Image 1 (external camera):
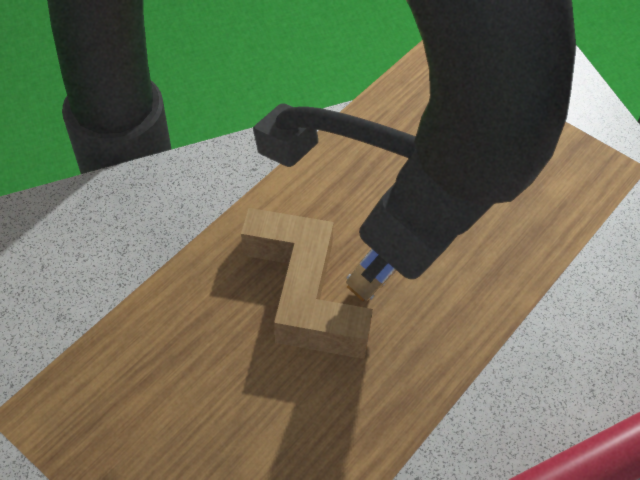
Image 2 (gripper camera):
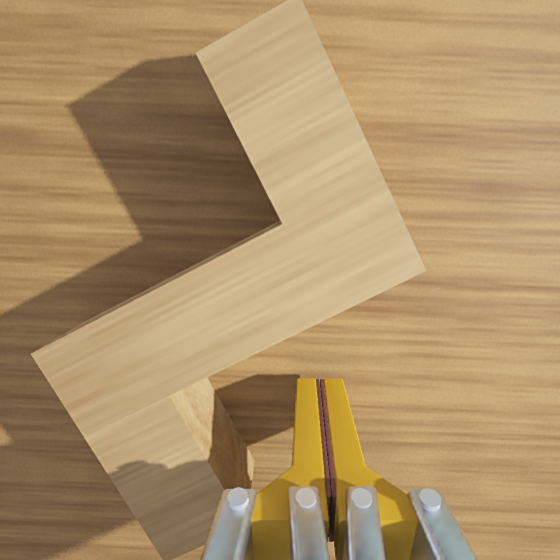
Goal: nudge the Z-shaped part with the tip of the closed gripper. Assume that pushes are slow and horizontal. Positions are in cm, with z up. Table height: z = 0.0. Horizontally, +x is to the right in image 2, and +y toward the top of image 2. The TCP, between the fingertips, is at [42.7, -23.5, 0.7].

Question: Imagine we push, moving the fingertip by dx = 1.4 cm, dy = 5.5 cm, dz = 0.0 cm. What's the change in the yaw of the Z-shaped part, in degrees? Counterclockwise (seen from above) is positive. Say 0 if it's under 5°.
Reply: 15
